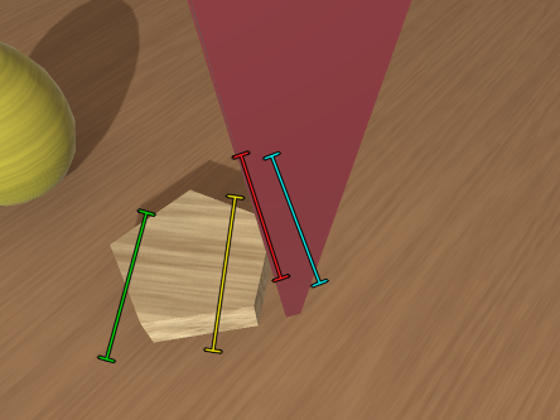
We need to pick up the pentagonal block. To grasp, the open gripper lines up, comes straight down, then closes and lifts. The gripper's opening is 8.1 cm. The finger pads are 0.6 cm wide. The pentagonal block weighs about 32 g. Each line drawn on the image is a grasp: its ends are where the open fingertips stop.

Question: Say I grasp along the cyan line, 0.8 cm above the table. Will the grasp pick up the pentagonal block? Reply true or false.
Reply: false
